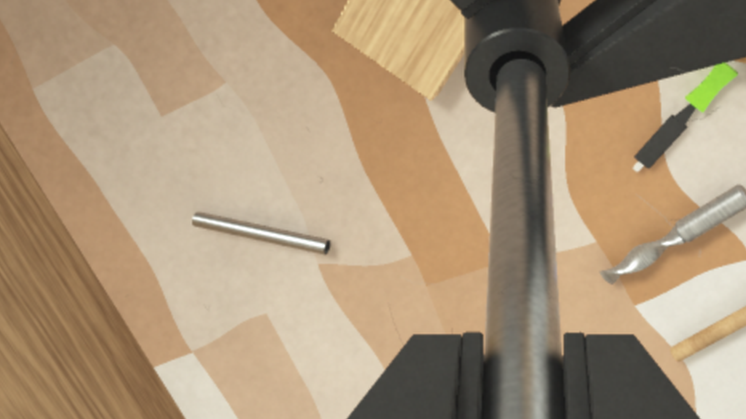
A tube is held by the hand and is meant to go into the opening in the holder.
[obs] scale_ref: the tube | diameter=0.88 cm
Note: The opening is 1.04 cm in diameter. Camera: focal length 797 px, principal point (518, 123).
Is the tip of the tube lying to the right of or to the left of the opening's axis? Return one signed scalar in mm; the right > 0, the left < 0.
0.6

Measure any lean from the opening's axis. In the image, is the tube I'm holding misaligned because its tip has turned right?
Yes

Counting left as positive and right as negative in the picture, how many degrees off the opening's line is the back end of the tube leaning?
2.6°

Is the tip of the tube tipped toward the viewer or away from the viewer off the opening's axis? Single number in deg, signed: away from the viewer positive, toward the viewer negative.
4.4

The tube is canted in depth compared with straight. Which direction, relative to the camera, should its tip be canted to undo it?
Toward the camera

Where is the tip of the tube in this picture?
(521, 80)

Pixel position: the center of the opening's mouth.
(517, 75)

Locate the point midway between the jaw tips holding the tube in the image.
(523, 367)

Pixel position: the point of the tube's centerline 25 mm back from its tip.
(521, 162)

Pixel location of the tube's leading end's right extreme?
(545, 79)

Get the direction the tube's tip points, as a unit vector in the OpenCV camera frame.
[0.00, -0.54, 0.84]

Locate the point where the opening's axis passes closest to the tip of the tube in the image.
(518, 82)

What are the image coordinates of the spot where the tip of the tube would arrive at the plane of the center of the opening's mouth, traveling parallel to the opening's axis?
(520, 73)
